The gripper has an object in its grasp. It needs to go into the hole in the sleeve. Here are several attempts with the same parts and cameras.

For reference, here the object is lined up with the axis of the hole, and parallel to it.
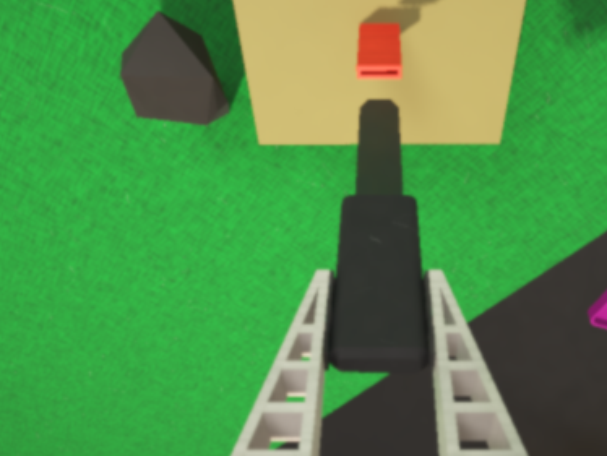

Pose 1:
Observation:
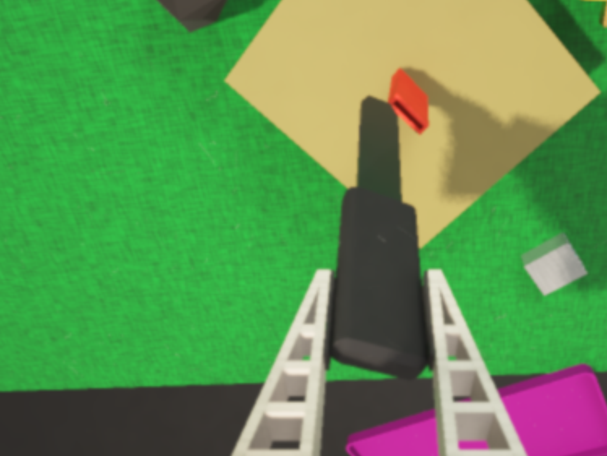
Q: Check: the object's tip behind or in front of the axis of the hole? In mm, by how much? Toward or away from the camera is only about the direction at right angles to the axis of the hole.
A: In front, 8 mm
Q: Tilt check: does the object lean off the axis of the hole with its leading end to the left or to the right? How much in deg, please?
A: Left, 4.4 deg
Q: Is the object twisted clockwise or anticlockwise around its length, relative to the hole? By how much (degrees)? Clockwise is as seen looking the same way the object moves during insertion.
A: Anticlockwise, 20.4 deg
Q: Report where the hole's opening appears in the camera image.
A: [408, 115]

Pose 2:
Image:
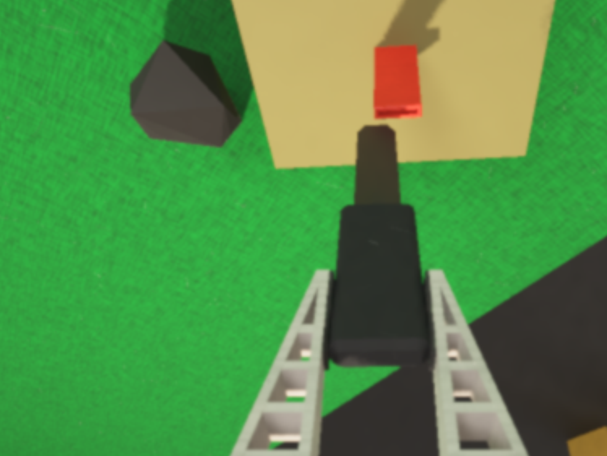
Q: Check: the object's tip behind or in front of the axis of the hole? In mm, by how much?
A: Behind, 4 mm
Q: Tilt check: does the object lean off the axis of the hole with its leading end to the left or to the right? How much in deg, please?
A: Left, 0.7 deg
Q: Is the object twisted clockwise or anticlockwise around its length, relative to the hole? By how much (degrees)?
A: Clockwise, 2.5 deg
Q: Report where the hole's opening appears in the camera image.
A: [397, 112]

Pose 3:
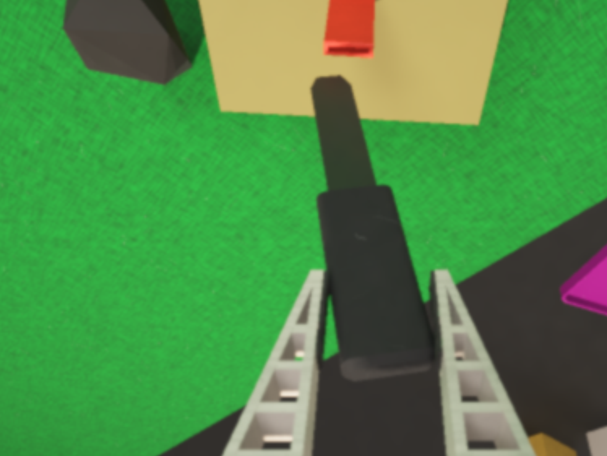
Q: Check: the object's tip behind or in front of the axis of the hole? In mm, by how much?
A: Behind, 5 mm
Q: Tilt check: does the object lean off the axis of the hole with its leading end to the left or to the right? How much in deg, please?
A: Left, 9.9 deg
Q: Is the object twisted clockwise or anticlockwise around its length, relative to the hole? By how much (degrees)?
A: Anticlockwise, 3.4 deg
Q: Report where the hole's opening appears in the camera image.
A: [348, 50]

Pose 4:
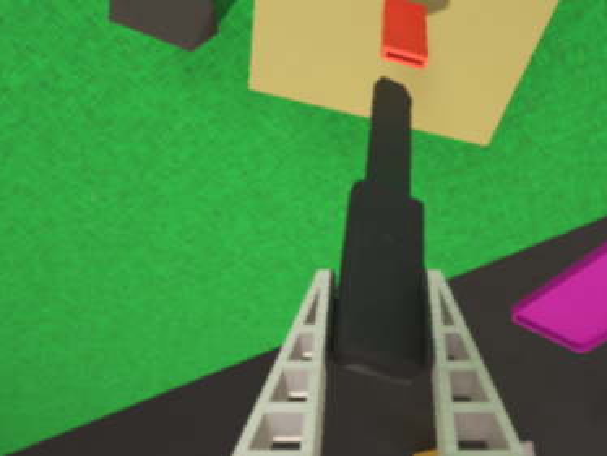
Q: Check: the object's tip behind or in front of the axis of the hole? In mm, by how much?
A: In front, 4 mm
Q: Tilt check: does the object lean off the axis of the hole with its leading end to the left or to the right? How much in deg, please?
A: Right, 1.2 deg
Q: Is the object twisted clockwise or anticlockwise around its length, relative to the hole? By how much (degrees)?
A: Clockwise, 9.5 deg
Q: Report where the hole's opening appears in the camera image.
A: [404, 58]

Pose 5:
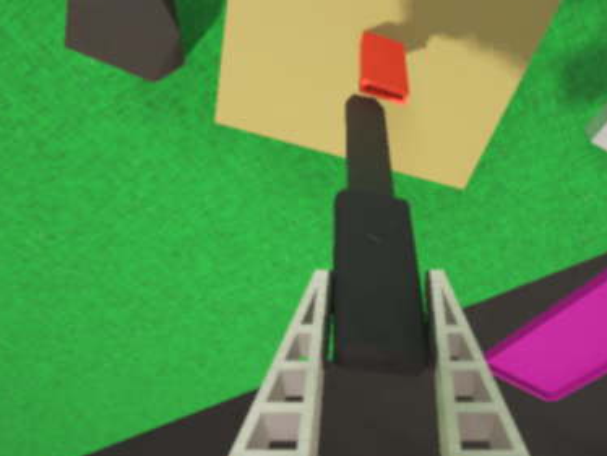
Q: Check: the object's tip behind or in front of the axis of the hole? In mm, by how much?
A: Behind, 1 mm
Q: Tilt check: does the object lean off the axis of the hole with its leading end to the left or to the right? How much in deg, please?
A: Left, 2.0 deg
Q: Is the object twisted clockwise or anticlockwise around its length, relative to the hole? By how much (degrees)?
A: Anticlockwise, 4.2 deg
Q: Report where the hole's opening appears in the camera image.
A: [384, 92]

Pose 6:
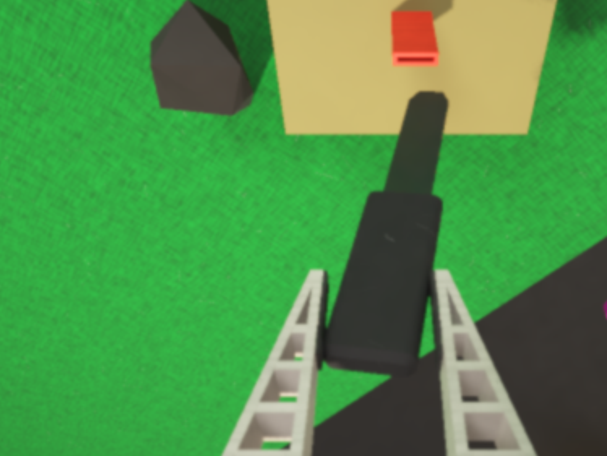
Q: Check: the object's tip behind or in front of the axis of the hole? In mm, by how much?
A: Behind, 1 mm
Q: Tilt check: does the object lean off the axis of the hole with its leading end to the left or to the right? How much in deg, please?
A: Right, 10.4 deg
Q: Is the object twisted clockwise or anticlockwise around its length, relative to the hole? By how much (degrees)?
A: Anticlockwise, 2.9 deg
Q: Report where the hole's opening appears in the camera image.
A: [415, 59]

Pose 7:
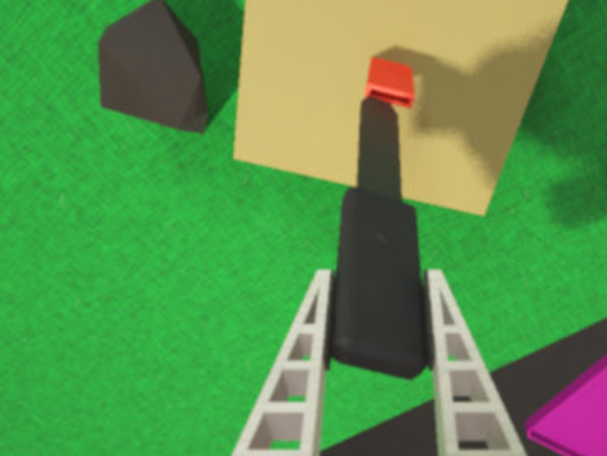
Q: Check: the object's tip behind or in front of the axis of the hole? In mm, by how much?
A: Behind, 1 mm
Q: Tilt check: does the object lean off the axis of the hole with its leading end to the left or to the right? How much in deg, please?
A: Left, 1.5 deg
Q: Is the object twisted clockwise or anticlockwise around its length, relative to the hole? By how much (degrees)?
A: Clockwise, 9.1 deg
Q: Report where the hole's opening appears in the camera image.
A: [389, 96]
